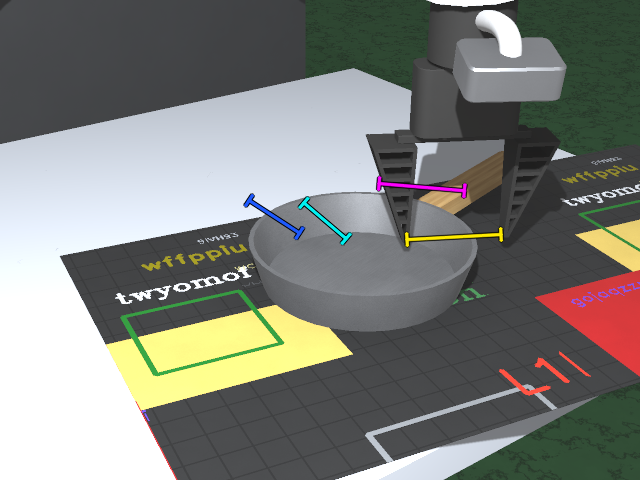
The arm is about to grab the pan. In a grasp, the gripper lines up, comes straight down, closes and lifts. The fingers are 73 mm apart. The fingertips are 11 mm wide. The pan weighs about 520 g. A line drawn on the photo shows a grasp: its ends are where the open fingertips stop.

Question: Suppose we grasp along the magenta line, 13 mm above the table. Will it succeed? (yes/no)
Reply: no
